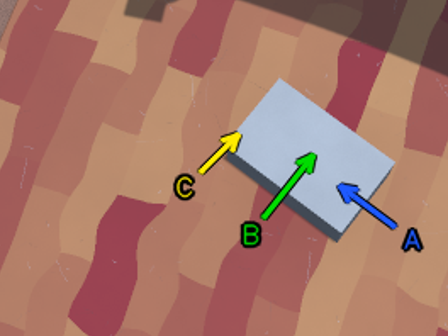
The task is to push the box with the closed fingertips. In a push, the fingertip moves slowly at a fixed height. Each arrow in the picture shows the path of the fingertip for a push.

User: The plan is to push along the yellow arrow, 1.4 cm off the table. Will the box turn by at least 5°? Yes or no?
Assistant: Yes
